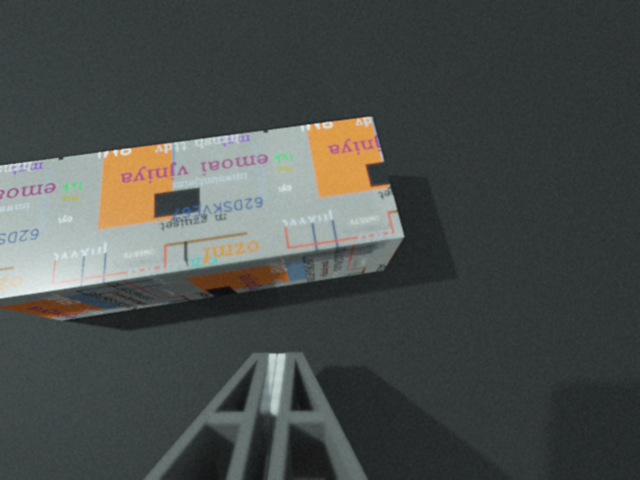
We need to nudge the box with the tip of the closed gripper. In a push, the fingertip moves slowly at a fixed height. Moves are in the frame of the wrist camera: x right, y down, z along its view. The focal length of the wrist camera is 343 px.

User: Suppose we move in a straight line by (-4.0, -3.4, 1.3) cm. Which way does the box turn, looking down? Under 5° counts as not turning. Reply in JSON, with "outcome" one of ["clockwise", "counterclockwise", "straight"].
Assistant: {"outcome": "clockwise"}

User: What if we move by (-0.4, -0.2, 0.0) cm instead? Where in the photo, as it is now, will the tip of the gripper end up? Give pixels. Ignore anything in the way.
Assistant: (261, 366)

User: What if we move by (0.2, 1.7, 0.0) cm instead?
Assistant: (286, 446)
